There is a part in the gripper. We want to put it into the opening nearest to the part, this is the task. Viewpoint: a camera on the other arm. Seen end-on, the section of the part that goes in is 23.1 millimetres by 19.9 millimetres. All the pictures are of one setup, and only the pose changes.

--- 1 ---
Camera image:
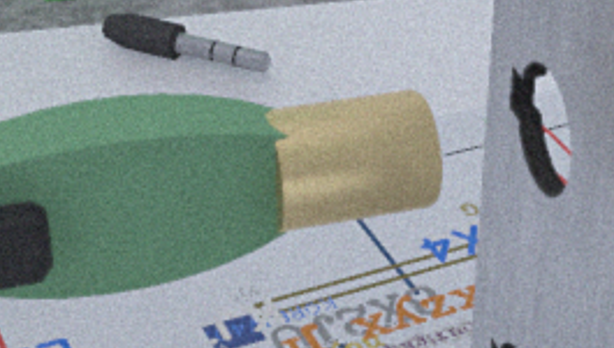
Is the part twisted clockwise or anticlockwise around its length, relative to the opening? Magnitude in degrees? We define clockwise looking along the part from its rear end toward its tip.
0°
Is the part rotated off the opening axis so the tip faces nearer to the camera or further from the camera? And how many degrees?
0°
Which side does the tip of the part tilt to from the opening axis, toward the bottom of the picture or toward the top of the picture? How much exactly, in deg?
0°
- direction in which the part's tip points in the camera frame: [0.94, -0.14, 0.33]

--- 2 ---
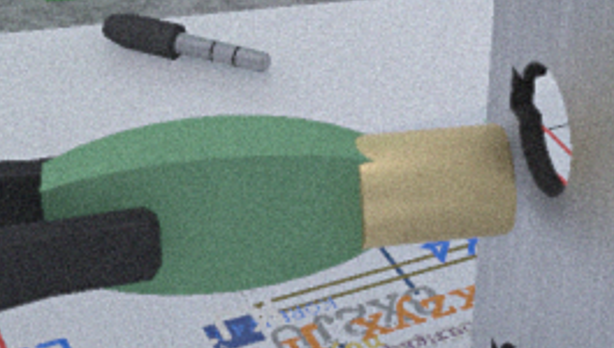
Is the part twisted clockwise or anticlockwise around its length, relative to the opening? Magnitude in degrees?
1° anticlockwise
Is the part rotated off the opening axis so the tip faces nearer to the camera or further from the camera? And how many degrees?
8° nearer
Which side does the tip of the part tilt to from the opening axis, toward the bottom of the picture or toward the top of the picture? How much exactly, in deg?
4° down
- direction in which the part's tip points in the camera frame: [0.98, -0.08, 0.18]

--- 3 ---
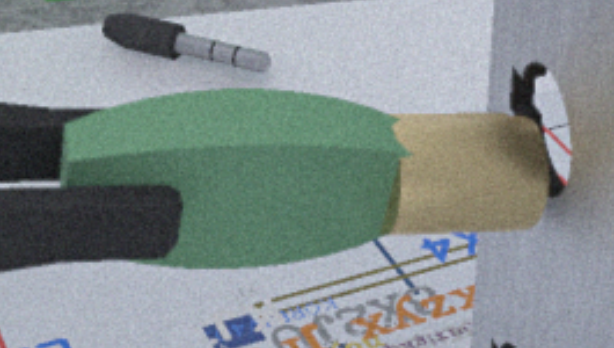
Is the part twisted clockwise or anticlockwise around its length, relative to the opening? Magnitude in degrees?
11° clockwise
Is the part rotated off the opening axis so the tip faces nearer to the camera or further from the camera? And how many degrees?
2° further
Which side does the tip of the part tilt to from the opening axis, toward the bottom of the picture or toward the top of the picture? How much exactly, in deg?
7° down
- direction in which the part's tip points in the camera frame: [0.93, -0.01, 0.36]
